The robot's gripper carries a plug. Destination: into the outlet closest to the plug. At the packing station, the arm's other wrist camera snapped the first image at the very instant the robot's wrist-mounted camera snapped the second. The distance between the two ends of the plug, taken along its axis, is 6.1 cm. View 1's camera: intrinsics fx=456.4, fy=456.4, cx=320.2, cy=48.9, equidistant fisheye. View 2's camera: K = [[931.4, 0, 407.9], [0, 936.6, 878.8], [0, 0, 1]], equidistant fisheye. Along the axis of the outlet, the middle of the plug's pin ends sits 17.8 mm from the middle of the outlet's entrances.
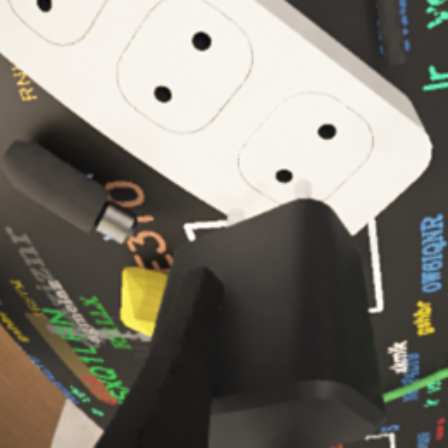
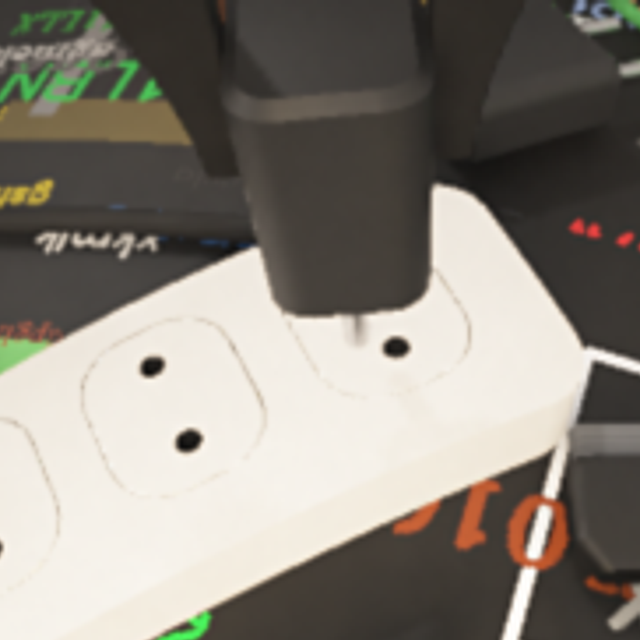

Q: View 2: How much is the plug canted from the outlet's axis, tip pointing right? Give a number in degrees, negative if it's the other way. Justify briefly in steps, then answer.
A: Tip at (354, 294)
50 mm back along its center line: (330, 71)
If it were straight, that would be at (330, 71)
The difference has a component of 0.0 px left
At about 8.38 px/mm, that's 0.0 / 8.38 = 0.0 mm
Its tail end leans asin(0.0 / 50) = 0° that way
=> 0

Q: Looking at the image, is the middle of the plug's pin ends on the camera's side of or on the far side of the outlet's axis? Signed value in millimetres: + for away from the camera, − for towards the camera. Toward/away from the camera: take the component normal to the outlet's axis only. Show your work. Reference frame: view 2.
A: View 2: tip at (354, 294), outlet at (373, 311)
View 1: tip at (269, 199), outlet at (305, 154)
Let g be the gap along the axis, d the offset away from view 2's camera, and s the offset to the right in view 2
s ≈ -3.0 mm
In view 2 it looks 3.3 mm out along the axis: 0.58 g + 0.81 d + 0.01 s = 3.3
In view 1 it looks 11.1 mm out along the axis: 0.55 g - 0.4 d + 0.73 s = 11.1
Solving: g = 17.9 mm, d = -8.7 mm
=> -8.7

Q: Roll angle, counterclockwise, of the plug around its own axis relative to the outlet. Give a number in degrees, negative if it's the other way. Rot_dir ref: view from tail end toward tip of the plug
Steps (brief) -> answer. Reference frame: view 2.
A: Across its tip, its midline runs from (342, 295) to (367, 293)
Matched to the outlet, that would run from (343, 298) to (366, 289)
So it's rolled about 22° clockwise
=> -22

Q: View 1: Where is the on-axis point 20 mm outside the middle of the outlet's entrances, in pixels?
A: (306, 199)

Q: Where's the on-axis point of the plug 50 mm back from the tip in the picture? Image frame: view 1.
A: (257, 380)

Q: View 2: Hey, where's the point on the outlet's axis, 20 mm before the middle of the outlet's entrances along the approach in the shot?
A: (368, 245)

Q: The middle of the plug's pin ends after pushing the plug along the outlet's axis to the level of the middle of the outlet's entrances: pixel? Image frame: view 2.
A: (360, 350)

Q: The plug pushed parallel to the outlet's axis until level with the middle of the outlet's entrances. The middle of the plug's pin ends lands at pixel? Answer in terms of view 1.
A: (272, 160)
